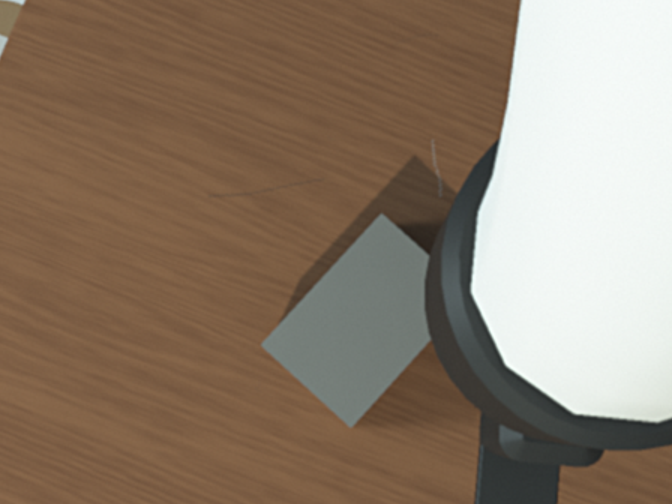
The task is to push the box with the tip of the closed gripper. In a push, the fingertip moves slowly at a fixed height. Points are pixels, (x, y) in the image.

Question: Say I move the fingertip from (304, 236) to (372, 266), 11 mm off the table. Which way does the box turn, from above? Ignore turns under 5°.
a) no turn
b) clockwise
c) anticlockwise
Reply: b
